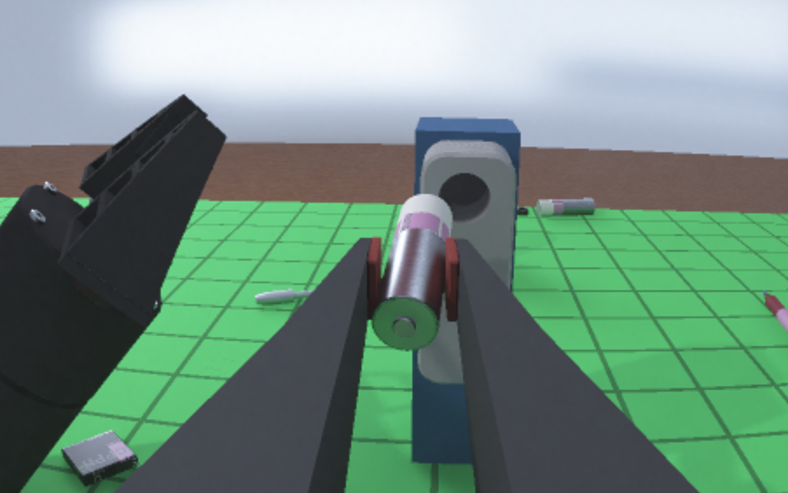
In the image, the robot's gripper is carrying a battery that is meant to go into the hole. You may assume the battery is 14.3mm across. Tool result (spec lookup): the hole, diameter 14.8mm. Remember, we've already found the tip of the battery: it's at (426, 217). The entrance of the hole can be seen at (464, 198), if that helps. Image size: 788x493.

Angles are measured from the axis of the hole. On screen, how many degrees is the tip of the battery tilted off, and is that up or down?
11°, up

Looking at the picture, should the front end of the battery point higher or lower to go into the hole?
lower

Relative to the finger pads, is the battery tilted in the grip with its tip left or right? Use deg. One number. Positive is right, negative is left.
6

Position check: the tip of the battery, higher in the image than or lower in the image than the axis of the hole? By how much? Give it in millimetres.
3.5 mm lower

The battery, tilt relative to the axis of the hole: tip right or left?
Right

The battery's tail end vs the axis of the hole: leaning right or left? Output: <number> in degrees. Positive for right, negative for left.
-3

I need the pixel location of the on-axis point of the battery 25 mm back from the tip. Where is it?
(416, 264)

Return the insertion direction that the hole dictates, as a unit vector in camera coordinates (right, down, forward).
[0.07, -0.27, 0.96]

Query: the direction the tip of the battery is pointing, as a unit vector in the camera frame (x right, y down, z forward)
[0.12, -0.45, 0.89]

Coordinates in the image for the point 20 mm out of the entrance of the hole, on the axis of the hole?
(465, 218)

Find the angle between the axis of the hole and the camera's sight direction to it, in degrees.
14

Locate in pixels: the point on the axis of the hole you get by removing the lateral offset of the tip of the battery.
(464, 205)

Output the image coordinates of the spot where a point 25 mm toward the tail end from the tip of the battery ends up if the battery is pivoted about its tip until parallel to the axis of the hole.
(421, 245)

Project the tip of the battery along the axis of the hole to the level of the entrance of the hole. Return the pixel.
(427, 210)
